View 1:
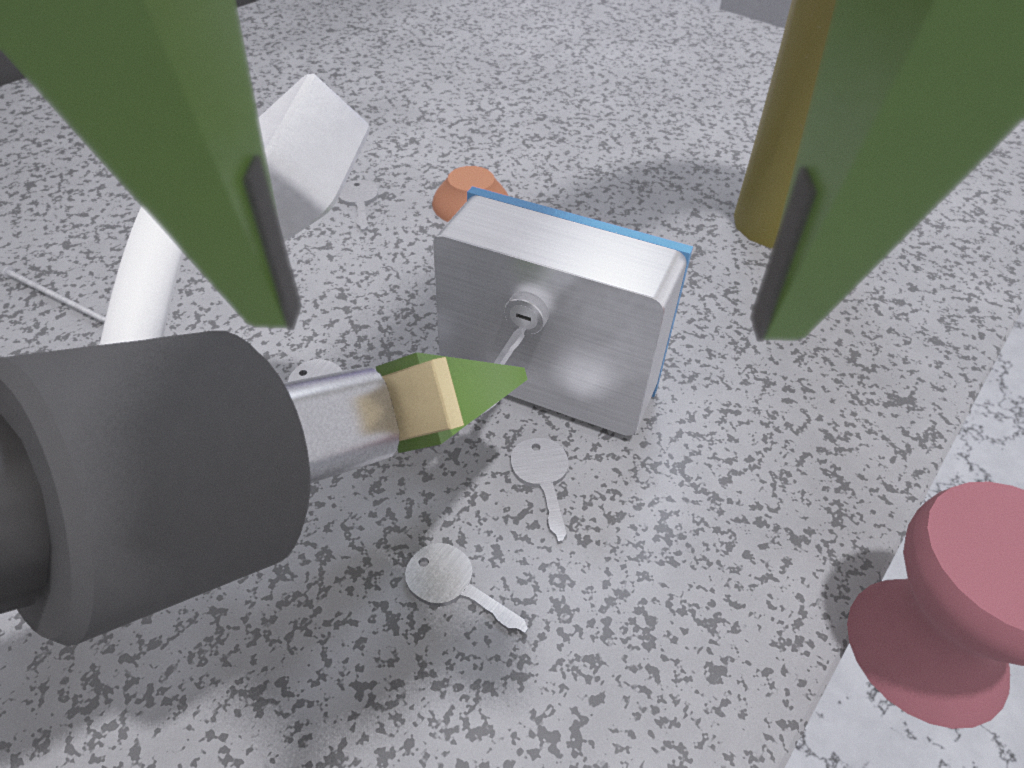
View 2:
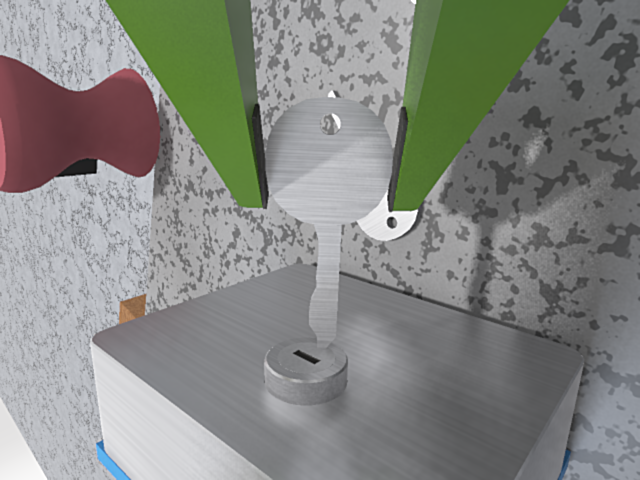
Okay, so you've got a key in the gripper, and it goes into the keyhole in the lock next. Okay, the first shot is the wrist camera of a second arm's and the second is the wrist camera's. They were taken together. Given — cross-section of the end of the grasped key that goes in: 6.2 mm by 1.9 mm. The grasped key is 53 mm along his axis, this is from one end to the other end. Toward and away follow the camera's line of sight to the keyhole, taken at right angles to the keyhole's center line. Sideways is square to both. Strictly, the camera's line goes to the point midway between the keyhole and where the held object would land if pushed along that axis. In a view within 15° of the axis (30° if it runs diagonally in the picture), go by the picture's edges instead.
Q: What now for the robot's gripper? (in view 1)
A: Turn the key 39° clockwise, as seen from its back end. Shift the key 2 mm to the left and 5 mm toward the viewer. Then push it straight in.
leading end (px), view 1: (523, 327)
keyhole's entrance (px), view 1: (523, 317)
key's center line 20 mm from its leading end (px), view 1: (503, 359)
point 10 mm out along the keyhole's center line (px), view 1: (513, 332)
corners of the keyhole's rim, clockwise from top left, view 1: (516, 313), (531, 317), (530, 321), (516, 316)
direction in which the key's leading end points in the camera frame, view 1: [0.41, -0.67, 0.62]
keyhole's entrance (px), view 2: (306, 357)
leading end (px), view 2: (321, 346)
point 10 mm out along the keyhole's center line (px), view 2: (307, 313)
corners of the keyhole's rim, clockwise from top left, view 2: (292, 353), (298, 349), (321, 360), (314, 364)
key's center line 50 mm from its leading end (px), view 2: (330, 111)
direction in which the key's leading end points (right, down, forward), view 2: [-0.04, 0.96, 0.27]
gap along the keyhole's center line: 0 mm
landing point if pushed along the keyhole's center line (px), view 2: (321, 347)
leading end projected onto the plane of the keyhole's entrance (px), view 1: (523, 327)
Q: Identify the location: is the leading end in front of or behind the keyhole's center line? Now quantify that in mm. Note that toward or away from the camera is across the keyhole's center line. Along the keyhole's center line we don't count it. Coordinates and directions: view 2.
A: behind, 4 mm
